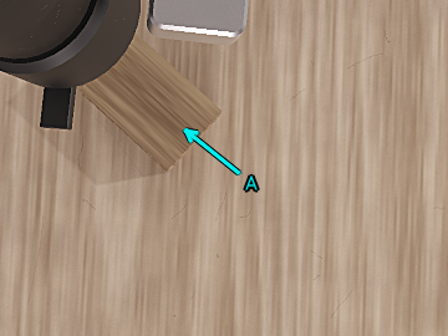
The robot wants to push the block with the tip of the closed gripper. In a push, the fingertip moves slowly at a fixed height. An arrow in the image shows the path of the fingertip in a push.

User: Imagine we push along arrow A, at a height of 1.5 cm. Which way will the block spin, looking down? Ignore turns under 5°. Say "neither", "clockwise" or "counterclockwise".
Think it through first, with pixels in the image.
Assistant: The push goes from [238, 172] to [186, 130].
In the image, it goes mostly left.
The center of mass is at [151, 102].
The push's line passes through the center of mass.
Pushing left, through the center of mass, slides it with almost no turn.
Answer: neither
